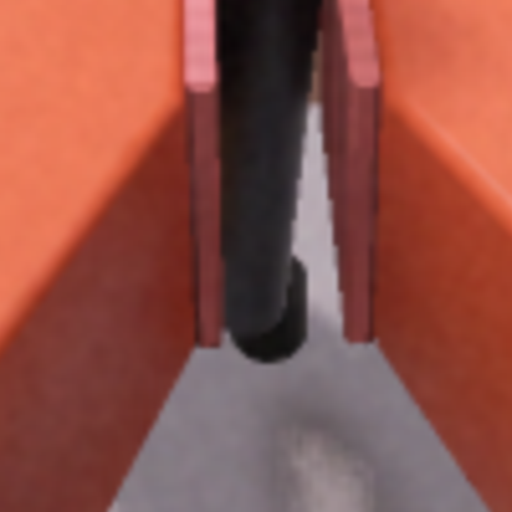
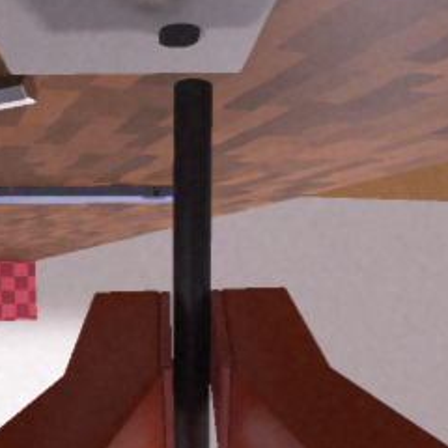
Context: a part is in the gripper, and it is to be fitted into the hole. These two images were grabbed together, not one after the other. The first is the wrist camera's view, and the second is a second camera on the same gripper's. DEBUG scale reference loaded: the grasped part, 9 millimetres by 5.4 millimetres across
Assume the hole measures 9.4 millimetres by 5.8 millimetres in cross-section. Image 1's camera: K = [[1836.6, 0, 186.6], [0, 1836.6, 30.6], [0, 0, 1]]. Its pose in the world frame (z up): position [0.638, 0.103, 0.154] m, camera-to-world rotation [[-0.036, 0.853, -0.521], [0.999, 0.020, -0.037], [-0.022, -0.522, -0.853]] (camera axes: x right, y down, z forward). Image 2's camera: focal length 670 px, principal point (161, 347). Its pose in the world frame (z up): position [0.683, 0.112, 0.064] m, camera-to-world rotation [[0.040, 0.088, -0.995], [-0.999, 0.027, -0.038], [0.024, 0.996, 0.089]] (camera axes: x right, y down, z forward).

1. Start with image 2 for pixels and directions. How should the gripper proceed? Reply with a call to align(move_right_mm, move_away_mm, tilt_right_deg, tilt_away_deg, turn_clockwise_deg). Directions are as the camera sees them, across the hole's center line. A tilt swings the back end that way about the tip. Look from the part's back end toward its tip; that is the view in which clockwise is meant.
align(-1.8, 1.2, 1, 0, 3)
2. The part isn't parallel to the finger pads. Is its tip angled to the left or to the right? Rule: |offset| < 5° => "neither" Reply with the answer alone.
neither
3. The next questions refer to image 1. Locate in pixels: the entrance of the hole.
(268, 303)
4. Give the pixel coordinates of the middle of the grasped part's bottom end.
(245, 277)
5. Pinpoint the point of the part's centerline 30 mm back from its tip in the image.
(262, 54)
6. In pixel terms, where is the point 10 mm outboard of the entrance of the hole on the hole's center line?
(270, 245)
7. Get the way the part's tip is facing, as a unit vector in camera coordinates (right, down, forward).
[0.00, 0.53, 0.85]
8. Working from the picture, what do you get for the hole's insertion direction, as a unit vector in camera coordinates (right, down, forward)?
[0.02, 0.52, 0.85]
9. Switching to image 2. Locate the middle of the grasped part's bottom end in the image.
(192, 87)
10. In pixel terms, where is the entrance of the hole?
(179, 36)
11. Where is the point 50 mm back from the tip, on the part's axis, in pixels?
(190, 435)
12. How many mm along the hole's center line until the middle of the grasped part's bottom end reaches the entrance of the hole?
7.5 mm
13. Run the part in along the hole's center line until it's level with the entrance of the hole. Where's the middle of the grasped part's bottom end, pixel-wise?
(191, 32)
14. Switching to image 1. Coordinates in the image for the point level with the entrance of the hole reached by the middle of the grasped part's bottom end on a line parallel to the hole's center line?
(245, 319)
